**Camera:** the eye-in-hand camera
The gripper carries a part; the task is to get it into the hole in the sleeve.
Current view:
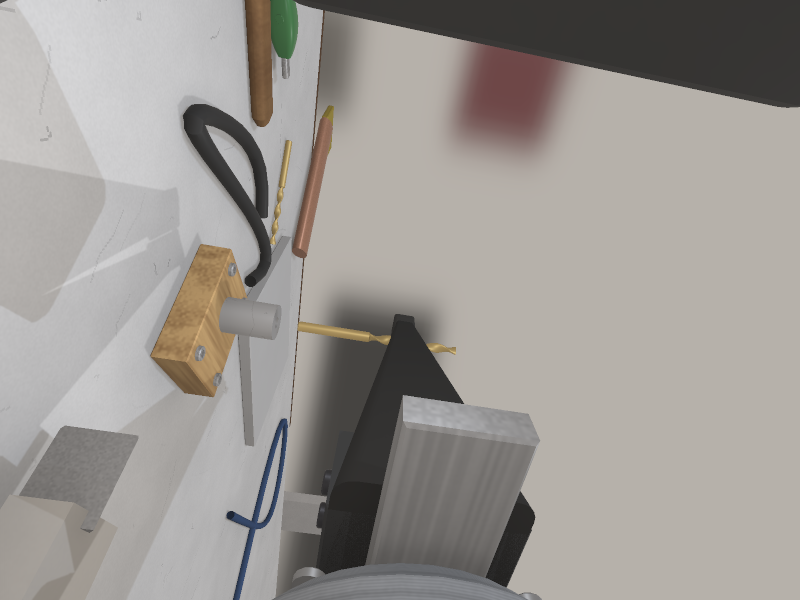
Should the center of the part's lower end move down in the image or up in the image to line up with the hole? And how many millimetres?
0.0 mm

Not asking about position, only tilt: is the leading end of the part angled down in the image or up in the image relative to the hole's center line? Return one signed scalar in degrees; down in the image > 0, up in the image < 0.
0.0

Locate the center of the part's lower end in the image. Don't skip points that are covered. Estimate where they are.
(298, 326)

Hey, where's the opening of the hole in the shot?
(276, 322)

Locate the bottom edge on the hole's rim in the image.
(275, 328)

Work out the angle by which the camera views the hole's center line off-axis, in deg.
78.4°

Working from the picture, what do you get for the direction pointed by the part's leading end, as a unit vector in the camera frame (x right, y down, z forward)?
[-0.98, -0.16, -0.07]

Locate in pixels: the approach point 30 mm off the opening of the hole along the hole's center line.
(353, 334)

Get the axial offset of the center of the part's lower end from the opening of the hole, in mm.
8.3 mm

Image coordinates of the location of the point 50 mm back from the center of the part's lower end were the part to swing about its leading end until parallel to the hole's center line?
(424, 345)

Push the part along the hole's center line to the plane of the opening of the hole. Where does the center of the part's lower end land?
(276, 322)

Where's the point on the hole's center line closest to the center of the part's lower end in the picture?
(298, 326)

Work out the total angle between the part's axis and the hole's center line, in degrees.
0.0°
